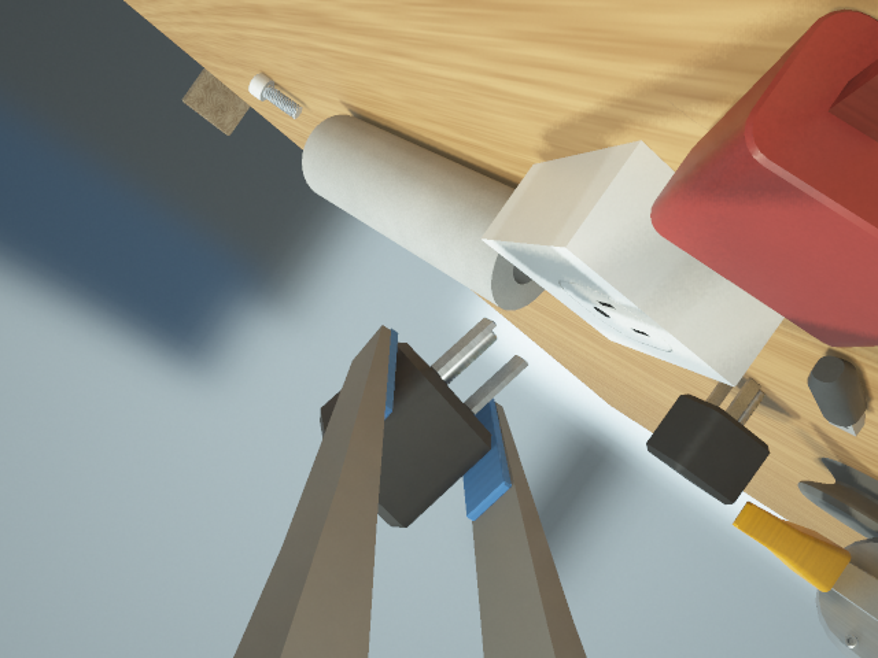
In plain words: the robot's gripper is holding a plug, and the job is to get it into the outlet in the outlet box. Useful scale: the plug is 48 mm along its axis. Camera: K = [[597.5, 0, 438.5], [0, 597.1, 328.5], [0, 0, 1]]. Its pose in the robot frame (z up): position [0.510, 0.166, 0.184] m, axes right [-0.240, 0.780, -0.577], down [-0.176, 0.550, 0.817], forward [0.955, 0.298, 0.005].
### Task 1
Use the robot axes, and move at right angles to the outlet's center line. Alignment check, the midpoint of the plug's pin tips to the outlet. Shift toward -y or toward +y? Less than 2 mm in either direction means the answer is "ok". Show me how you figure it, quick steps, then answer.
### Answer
Move to the right ≈ 20.1 mm, along [-0.44, 0.90, 0.00]
Move away from the viewer ≈ 12.8 mm, along [0.90, 0.44, 0.00]
y: 20.1 × 0.9 + 12.8 × 0.44 = 23.7 mm
Final answer: +y
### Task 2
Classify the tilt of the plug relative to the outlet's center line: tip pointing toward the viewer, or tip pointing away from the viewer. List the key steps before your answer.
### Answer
If it were straight, the plug would be seen about 87° from end-on
It's seen about 82° from end-on
Its back end leans 87 - 82 = 5° toward the viewer, so its tip points away from the viewer
Final answer: Away
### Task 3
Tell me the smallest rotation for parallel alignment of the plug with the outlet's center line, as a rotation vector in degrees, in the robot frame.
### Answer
[-13, 0, 0]
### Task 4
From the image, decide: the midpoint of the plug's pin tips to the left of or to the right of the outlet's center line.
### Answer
Left
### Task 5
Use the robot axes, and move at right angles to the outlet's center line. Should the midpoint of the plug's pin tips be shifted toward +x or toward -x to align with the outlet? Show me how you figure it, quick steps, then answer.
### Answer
Move to the right ≈ 20.1 mm, along [-0.44, 0.90, 0.00]
Move away from the viewer ≈ 12.8 mm, along [0.90, 0.44, 0.00]
x: 20.1 × -0.44 + 12.8 × 0.9 = 2.7 mm
Final answer: +x
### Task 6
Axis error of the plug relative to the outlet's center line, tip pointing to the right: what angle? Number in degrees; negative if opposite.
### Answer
12
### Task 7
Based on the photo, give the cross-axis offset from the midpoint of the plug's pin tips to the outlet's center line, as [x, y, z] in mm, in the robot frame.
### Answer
[2.5, 23.8, 0.0]
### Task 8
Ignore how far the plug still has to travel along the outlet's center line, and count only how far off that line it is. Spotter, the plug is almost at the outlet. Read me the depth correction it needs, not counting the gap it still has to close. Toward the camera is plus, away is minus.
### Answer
-12.8 mm
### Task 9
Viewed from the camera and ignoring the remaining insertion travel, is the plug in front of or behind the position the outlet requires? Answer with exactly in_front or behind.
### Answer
in_front
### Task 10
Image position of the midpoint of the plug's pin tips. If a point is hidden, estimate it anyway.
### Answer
(500, 336)
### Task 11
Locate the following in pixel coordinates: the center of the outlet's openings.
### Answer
(612, 315)
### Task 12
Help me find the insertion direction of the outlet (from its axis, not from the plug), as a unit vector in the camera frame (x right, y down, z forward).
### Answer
[0.58, -0.82, -0.01]
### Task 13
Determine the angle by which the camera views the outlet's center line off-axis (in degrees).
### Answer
80 degrees
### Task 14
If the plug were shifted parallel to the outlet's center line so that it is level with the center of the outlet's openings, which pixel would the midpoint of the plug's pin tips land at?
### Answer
(551, 263)
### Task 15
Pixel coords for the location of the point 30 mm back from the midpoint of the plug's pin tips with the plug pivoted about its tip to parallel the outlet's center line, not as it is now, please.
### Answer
(429, 435)
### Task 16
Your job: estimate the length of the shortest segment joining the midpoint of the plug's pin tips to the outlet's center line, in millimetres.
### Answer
23.9 mm
